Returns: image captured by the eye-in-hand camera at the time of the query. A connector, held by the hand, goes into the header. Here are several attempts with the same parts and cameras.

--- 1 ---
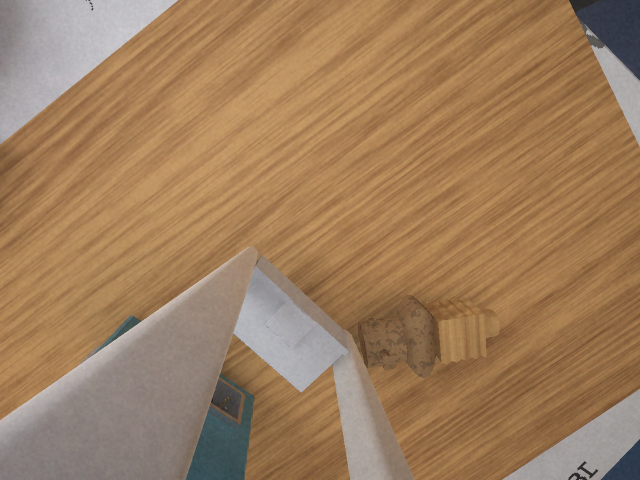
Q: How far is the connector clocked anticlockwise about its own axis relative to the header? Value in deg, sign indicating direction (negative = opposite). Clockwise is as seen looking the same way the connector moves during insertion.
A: -4

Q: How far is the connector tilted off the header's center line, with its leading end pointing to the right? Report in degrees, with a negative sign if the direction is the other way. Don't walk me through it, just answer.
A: -5
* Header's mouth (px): [195, 377]

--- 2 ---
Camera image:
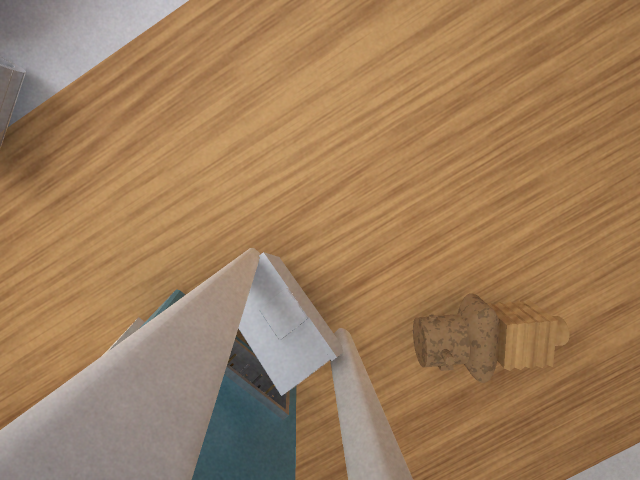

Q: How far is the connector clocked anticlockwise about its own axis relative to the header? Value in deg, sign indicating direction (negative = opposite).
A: -29

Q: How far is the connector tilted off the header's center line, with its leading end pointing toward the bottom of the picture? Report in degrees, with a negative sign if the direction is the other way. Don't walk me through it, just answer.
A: -6
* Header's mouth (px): [243, 361]

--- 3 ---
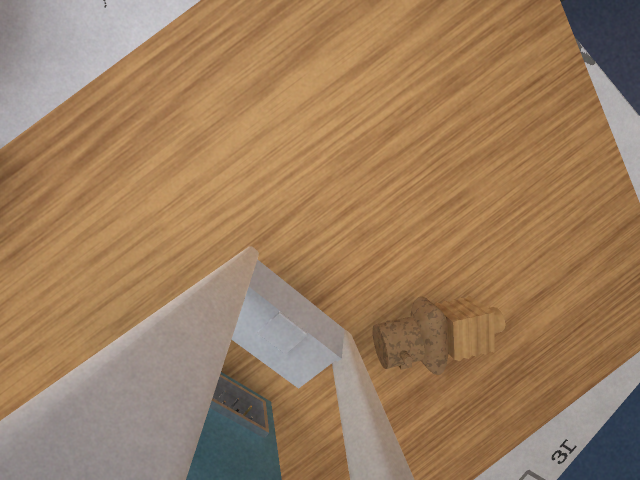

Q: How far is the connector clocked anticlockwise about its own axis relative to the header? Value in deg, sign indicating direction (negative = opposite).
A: -6
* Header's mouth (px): [220, 389]

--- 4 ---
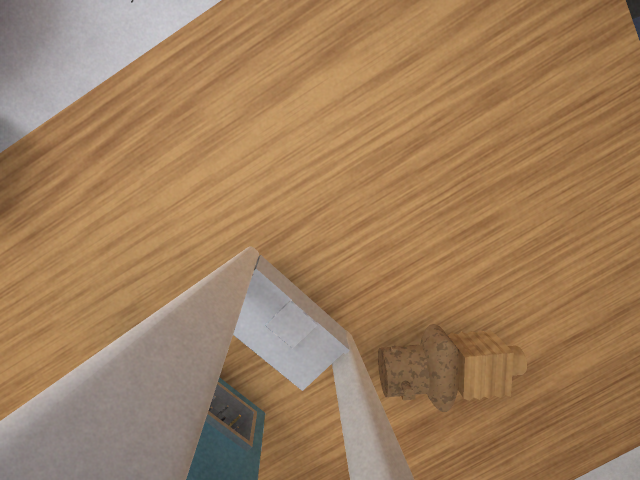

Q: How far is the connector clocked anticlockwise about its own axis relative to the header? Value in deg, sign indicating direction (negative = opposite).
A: 0

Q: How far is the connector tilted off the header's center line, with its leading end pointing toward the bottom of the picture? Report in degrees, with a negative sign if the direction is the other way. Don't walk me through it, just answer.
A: 0
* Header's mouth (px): [209, 394]

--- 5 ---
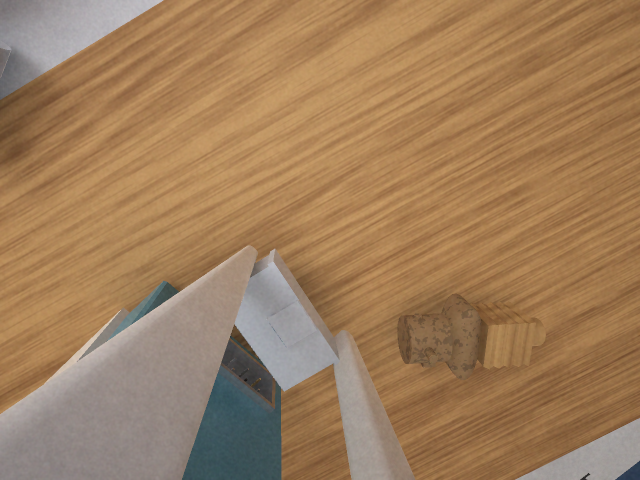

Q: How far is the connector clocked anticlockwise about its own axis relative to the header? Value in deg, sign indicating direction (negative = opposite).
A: -3

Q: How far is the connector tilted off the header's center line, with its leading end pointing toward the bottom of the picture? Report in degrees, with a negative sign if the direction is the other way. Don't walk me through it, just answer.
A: -11
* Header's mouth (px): [231, 355]

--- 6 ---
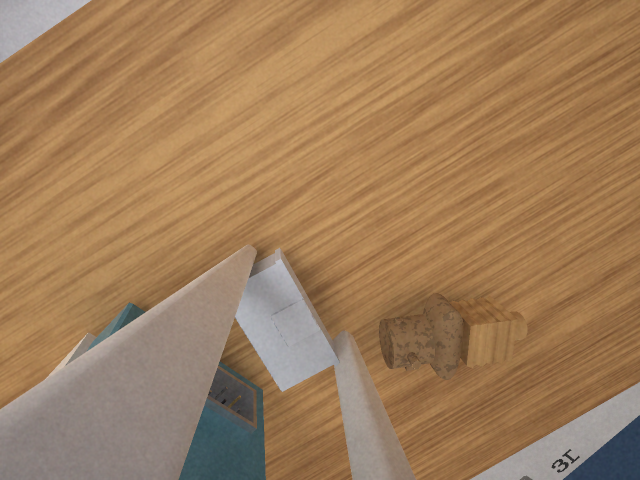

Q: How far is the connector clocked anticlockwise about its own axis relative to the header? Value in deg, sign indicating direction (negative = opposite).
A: -8

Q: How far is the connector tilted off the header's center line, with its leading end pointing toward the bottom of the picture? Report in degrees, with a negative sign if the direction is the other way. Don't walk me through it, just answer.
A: -17
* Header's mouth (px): [207, 377]

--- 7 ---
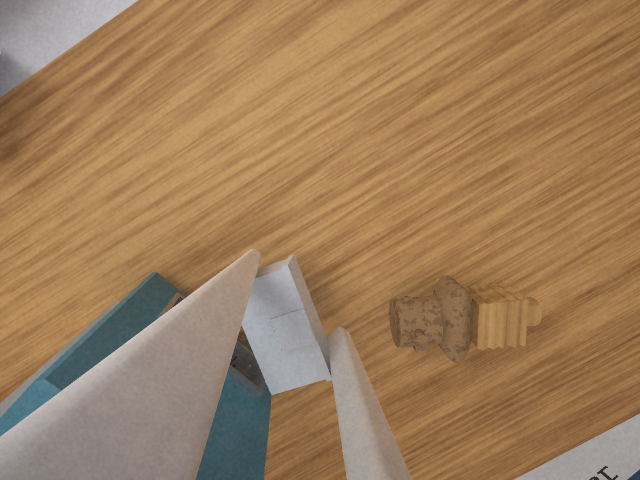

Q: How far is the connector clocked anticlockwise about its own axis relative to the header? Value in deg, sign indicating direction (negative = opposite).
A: -7

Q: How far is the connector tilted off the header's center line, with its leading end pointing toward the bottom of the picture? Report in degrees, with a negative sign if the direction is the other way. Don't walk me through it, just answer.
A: -26
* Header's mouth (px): [219, 341]

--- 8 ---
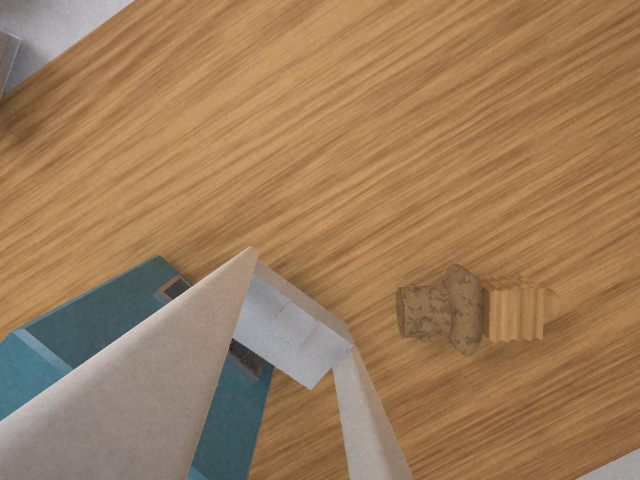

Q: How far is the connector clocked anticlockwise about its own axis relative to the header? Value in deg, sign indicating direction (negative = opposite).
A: 5

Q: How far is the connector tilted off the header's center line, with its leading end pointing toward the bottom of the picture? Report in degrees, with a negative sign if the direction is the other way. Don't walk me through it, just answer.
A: 6
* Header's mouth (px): [217, 324]
